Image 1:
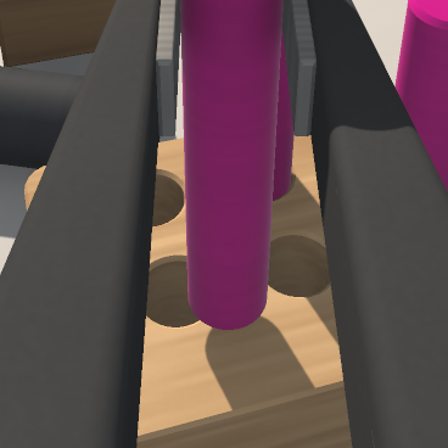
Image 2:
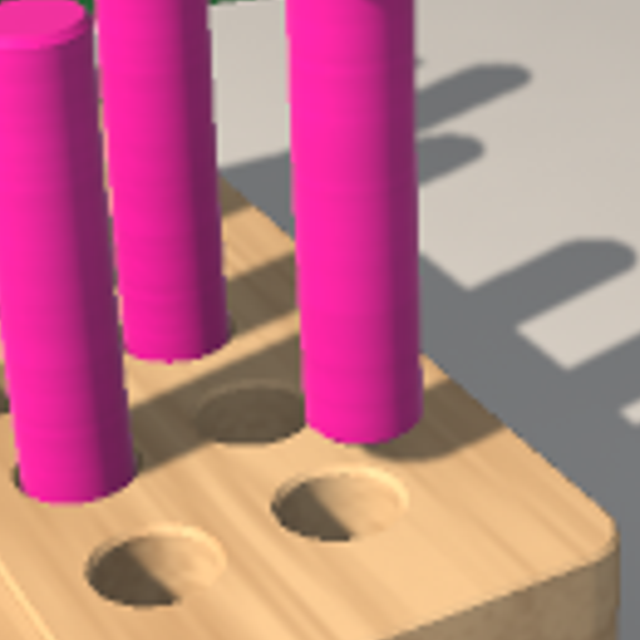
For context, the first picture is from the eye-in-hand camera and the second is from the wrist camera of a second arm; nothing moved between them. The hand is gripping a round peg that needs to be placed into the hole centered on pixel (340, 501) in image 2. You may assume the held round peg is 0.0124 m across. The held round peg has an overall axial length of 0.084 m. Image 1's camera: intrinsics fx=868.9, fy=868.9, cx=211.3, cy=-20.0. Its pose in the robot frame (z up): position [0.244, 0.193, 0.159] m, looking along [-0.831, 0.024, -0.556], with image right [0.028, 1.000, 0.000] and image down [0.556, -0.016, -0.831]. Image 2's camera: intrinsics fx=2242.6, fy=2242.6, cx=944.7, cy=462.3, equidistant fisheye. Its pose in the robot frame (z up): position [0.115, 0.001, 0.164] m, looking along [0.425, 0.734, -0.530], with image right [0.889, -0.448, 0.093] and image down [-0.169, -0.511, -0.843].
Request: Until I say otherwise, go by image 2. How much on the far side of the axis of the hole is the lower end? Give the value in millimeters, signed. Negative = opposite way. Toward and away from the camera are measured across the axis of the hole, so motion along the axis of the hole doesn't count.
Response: +8.9
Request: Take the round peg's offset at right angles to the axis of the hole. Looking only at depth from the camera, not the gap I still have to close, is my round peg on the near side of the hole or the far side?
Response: It's on the far side.
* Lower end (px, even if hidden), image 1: (227, 298)
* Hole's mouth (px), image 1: (176, 290)
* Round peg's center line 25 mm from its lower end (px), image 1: (229, 187)
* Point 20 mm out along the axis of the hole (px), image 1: (173, 206)
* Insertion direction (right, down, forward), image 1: [0.00, 0.83, 0.56]
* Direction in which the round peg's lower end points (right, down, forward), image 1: [0.00, 0.83, 0.56]
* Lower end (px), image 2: (364, 418)
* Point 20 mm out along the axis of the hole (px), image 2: (330, 329)
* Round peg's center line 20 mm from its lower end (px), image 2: (357, 247)
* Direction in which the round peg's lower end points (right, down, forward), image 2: [-0.09, 0.84, 0.53]
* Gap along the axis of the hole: 4.3 mm
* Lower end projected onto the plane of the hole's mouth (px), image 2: (366, 453)
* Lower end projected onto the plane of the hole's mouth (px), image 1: (227, 315)
